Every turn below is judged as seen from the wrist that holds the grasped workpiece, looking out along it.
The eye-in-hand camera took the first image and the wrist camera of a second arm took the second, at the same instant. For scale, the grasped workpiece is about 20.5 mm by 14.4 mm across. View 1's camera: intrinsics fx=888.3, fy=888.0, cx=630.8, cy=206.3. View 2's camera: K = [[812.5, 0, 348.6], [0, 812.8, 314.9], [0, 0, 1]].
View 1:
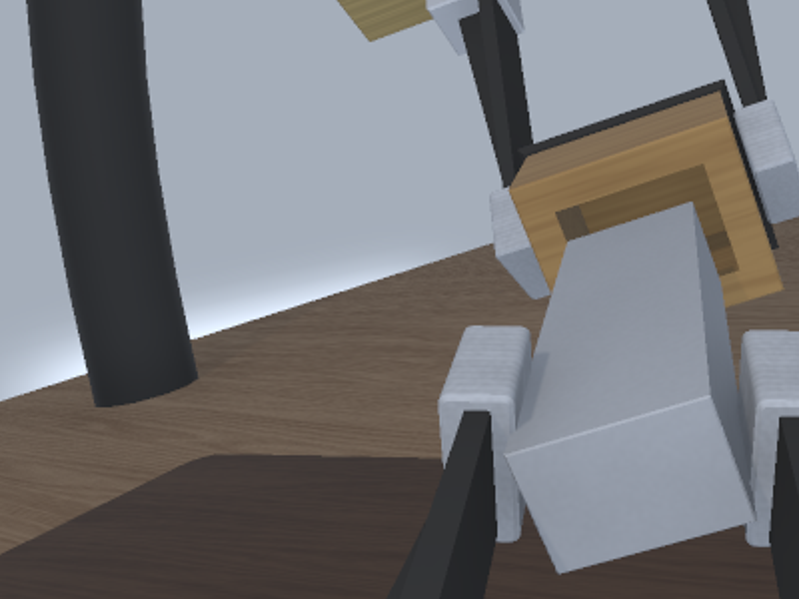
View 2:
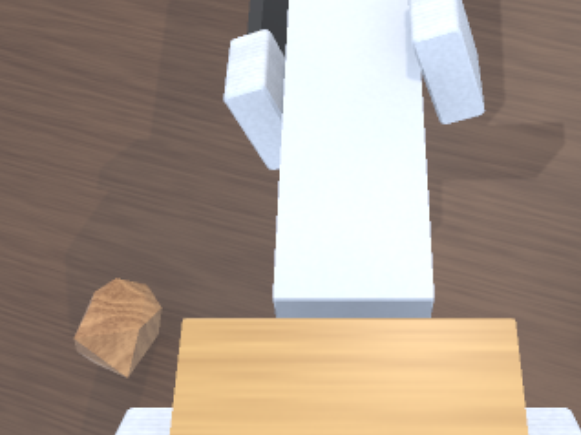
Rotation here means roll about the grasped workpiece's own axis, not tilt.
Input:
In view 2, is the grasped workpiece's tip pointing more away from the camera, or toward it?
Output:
toward
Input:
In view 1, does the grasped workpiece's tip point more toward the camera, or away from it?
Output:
away
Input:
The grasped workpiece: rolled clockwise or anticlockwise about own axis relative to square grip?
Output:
anticlockwise
